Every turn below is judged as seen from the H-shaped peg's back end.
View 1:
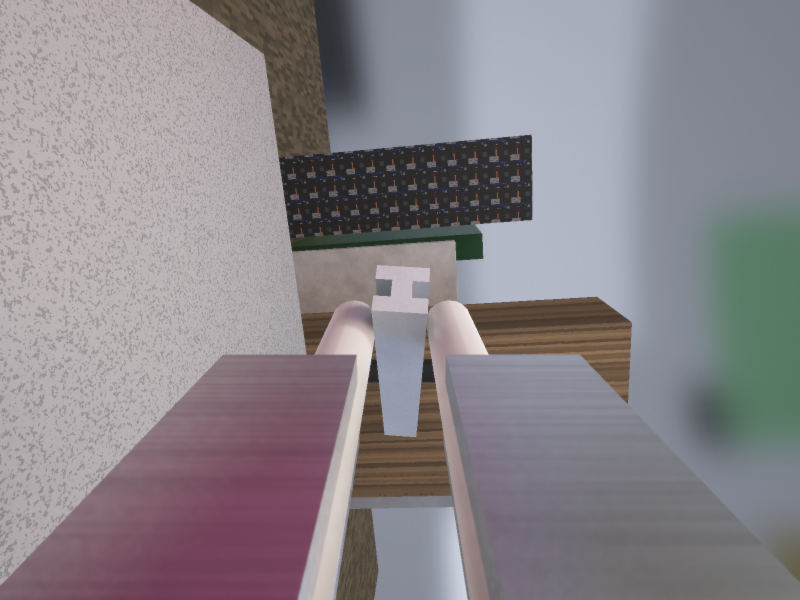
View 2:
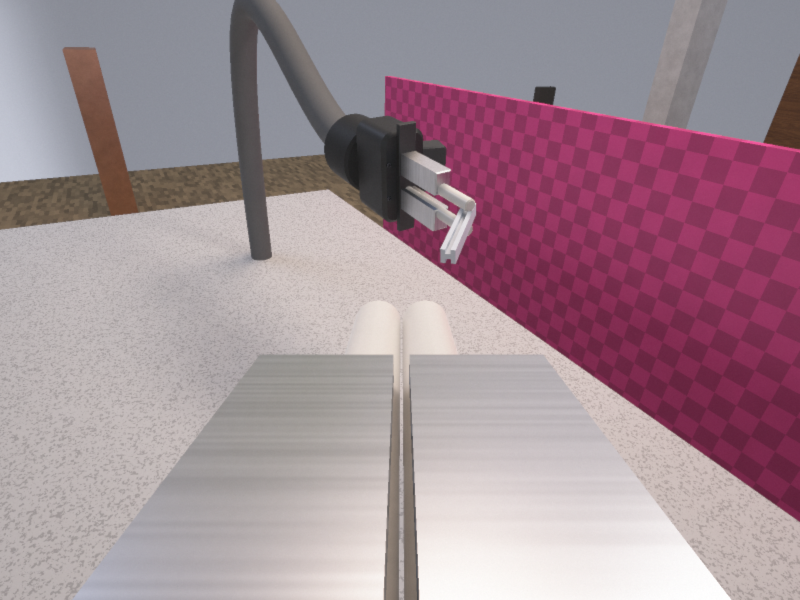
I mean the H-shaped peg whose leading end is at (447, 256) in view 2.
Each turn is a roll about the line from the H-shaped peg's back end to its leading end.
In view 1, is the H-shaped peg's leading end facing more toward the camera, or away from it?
Away
